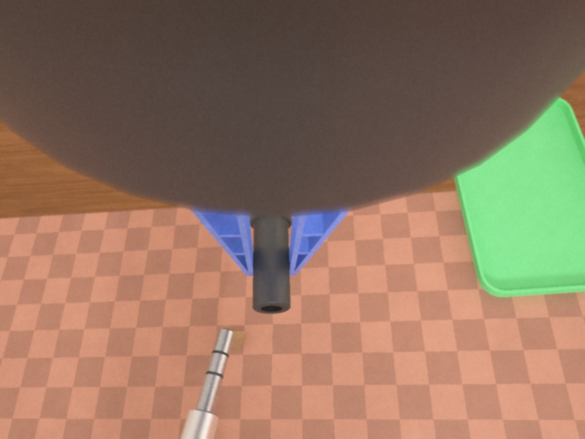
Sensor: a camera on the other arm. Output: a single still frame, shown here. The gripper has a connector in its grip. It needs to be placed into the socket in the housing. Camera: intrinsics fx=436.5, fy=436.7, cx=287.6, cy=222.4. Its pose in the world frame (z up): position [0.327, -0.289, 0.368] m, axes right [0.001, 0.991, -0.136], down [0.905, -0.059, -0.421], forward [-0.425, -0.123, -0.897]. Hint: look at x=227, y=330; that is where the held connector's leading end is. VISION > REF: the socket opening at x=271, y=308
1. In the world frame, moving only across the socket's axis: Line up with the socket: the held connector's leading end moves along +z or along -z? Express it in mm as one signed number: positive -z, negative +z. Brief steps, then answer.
Move right ≈ 15.3 mm, along [-0.02, 0.97, -0.22]
Move to the far side ≈ -24.8 mm, along [0.05, -0.22, -0.97]
z: 15.3 × -0.22 + -24.8 × -0.97 = 20.7 mm
Final answer: -20.7
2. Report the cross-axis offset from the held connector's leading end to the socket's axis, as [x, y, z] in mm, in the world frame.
[-1.6, 20.3, 20.8]
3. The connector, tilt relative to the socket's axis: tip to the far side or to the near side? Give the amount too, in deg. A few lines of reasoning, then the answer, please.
If it were straight, the connector would be seen about 76° from end-on
It's seen about 69° from end-on
Its rear end leans 76 - 69 = 7° to the near side, so its tip points to the far side
Final answer: 7° to the far side
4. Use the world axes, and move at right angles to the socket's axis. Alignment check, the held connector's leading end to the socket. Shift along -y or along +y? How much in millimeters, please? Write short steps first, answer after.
Move right ≈ 15.3 mm, along [-0.02, 0.97, -0.22]
Move to the far side ≈ -24.8 mm, along [0.05, -0.22, -0.97]
y: 15.3 × 0.97 + -24.8 × -0.22 = 20.3 mm
Final answer: 20.3 mm +y
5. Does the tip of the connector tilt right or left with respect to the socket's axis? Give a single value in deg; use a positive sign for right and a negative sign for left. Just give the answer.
12
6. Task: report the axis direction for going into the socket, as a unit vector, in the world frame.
[-1.00, -0.03, -0.05]
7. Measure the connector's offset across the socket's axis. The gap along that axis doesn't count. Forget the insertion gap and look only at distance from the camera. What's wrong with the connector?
Too far from the camera.
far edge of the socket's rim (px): x=271, y=311
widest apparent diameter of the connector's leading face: 12 px
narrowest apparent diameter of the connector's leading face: 4 px
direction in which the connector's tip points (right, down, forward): [0.18, -0.79, 0.59]
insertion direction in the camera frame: [-0.03, -0.88, 0.47]
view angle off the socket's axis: 73°
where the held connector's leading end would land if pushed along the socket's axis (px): x=227, y=328
